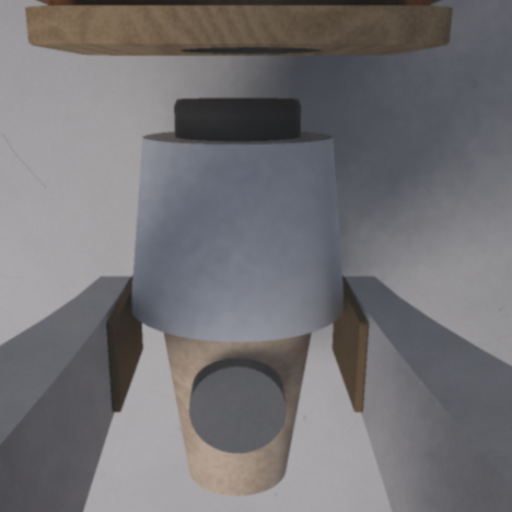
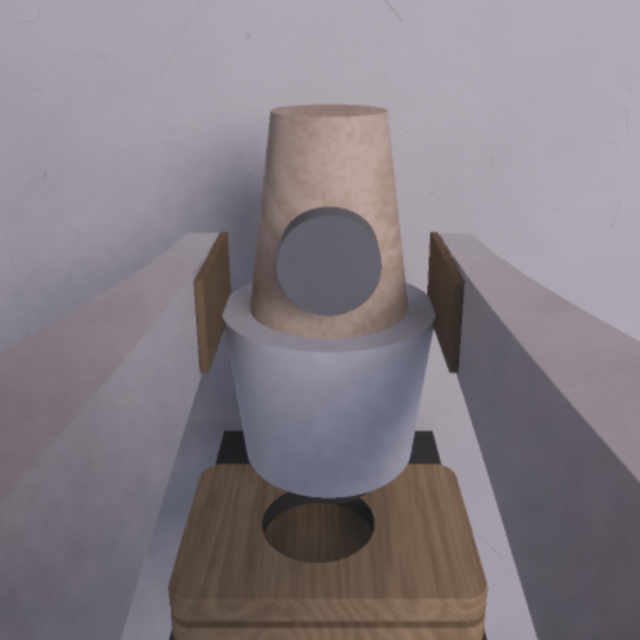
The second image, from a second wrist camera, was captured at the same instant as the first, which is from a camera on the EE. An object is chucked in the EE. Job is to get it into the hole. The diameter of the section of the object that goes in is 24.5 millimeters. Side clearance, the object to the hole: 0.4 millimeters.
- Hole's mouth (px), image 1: (251, 50)
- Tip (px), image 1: (237, 99)
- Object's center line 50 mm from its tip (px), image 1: (237, 341)
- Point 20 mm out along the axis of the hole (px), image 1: (250, 165)
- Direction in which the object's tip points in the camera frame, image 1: [0.00, -0.95, -0.32]
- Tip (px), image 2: (329, 470)
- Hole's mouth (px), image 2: (318, 521)
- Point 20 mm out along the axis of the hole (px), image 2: (318, 444)
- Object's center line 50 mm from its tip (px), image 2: (329, 264)
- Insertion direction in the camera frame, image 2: [0.00, 0.95, 0.32]
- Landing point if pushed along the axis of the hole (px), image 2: (329, 500)
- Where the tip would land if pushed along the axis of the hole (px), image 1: (237, 52)

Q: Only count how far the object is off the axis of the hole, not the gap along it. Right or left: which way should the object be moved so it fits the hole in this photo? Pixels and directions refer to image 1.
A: right

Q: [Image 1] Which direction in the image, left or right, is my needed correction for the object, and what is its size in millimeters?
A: Right, 2 mm

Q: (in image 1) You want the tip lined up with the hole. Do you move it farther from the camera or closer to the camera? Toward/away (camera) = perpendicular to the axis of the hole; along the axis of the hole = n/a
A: Closer

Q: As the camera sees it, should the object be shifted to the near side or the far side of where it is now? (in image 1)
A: the near side

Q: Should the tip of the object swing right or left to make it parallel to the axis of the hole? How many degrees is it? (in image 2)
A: 0.0°

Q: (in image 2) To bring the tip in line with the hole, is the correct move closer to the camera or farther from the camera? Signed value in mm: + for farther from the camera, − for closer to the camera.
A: -7

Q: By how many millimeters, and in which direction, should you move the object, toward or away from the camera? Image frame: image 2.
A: 7 mm toward the camera
